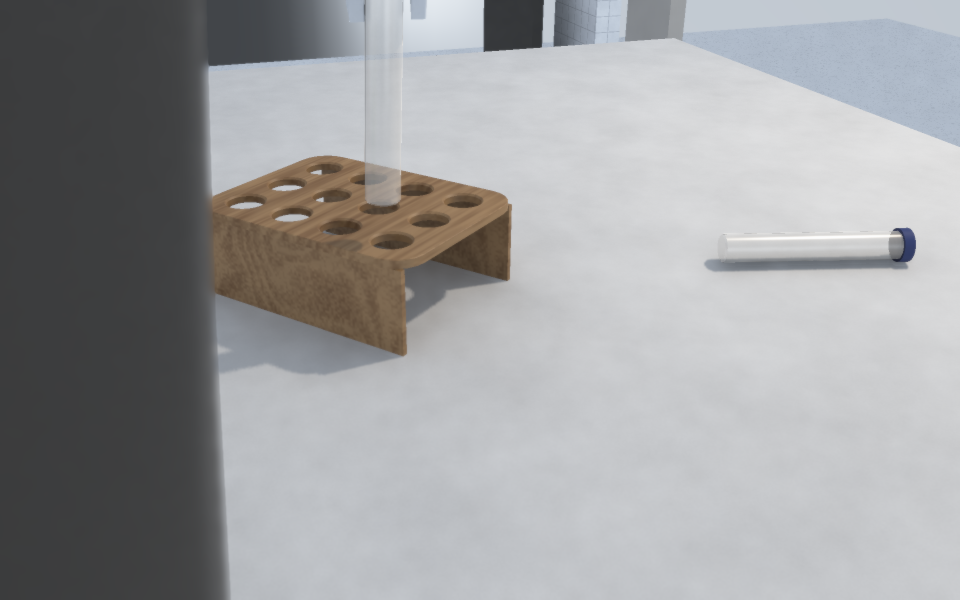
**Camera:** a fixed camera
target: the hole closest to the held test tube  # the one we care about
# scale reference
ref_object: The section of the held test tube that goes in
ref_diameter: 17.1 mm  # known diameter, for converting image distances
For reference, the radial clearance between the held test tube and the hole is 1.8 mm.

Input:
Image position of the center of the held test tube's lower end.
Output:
[382, 200]
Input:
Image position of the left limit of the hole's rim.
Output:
[370, 240]
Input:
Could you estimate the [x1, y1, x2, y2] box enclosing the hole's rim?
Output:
[370, 232, 412, 248]
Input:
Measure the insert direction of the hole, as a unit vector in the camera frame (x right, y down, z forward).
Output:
[-0.01, 0.89, 0.45]
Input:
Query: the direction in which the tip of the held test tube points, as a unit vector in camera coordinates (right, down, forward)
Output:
[-0.05, 0.90, 0.43]
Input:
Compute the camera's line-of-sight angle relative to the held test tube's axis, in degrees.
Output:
70°
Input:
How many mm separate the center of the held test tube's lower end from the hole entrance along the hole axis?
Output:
20.7 mm
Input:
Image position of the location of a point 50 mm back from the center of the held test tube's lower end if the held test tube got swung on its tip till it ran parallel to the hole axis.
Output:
[378, 98]
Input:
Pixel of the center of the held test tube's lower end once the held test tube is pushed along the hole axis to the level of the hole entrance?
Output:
[384, 240]
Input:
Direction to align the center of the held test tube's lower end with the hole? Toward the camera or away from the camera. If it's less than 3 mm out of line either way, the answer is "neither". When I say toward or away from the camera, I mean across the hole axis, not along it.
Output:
neither
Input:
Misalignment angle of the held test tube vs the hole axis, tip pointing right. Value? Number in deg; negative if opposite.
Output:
-2
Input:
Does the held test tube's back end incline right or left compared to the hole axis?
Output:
right
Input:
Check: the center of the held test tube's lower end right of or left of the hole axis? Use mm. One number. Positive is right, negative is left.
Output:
-3.7
